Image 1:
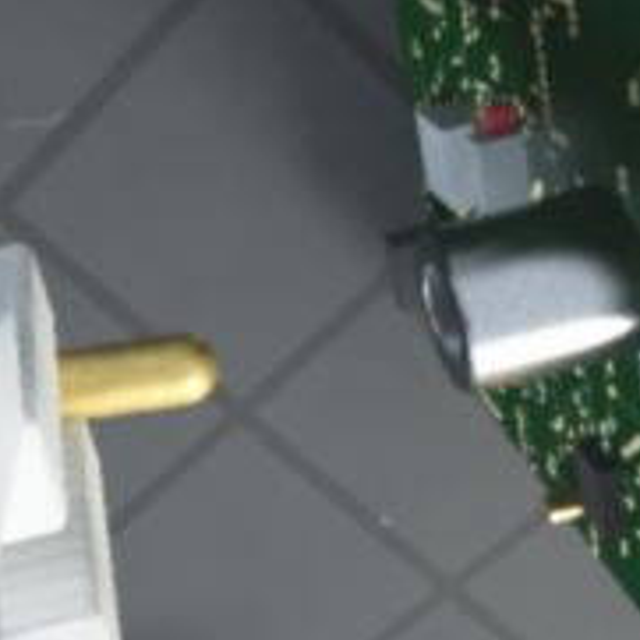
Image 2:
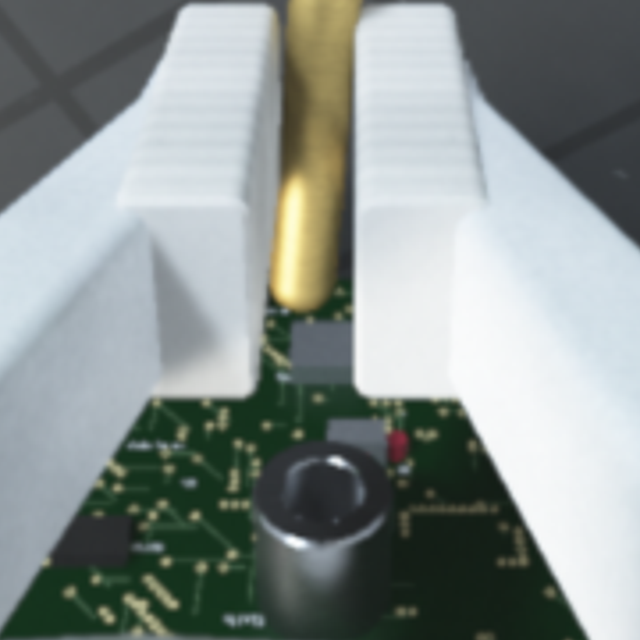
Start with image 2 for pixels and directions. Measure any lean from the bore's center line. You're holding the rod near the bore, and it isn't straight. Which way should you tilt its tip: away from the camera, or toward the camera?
away
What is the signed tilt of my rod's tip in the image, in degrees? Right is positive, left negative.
-5°
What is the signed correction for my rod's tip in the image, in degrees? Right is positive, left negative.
5°
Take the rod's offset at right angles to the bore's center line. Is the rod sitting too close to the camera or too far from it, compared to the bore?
Too far
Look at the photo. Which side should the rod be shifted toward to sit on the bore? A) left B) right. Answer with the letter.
B
